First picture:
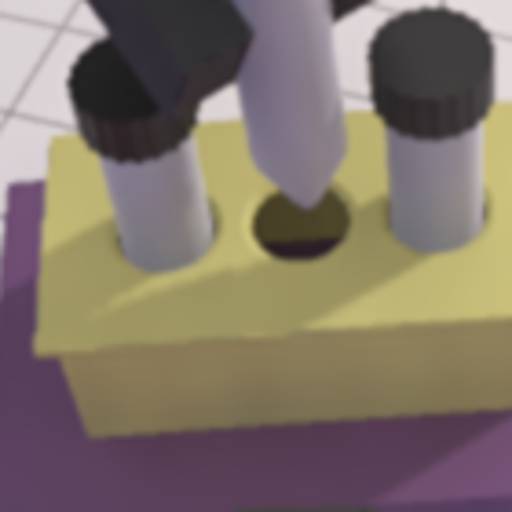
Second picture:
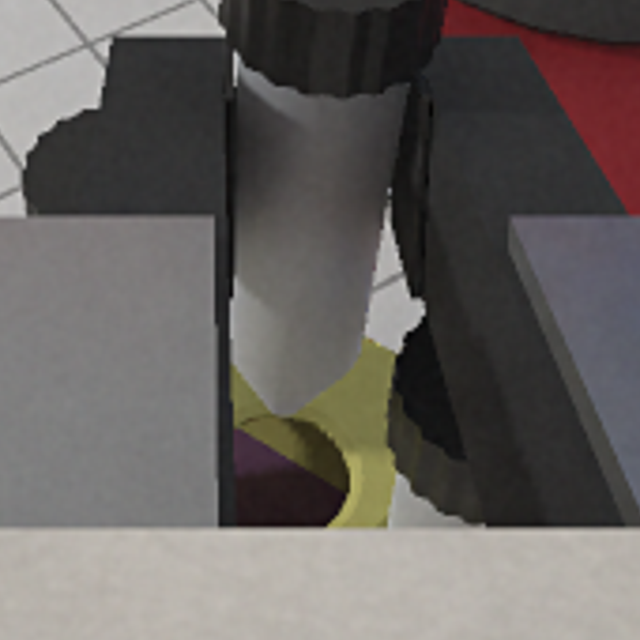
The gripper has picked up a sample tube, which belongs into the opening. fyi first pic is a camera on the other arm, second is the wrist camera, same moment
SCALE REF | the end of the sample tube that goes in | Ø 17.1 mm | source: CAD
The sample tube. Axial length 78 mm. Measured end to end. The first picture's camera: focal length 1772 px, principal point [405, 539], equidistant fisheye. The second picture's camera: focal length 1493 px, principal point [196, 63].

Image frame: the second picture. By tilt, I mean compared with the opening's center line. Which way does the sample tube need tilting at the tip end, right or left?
Right
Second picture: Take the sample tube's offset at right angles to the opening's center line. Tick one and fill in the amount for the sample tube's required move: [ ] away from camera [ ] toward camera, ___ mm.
Toward camera, 4.0 mm
